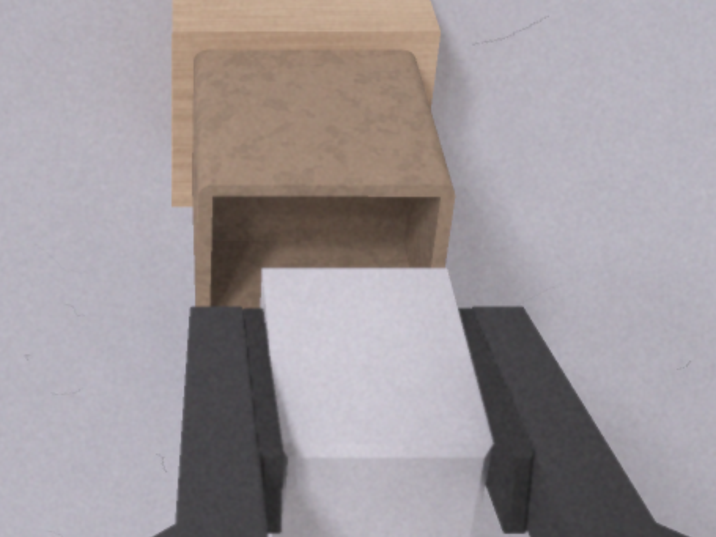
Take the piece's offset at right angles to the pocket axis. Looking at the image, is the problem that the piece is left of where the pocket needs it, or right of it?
It's right of it.
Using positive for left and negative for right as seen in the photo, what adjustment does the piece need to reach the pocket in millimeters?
+2 mm
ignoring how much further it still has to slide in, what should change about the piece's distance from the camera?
make it closer
